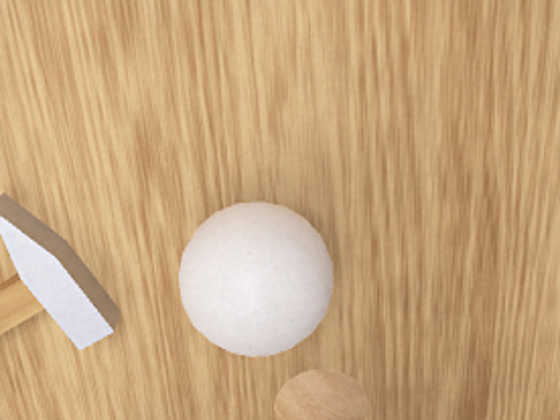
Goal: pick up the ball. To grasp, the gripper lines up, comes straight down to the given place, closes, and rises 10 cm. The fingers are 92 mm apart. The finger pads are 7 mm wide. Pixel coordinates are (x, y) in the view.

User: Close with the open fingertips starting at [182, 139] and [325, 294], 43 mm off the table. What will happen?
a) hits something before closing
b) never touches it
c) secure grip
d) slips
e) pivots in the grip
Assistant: a
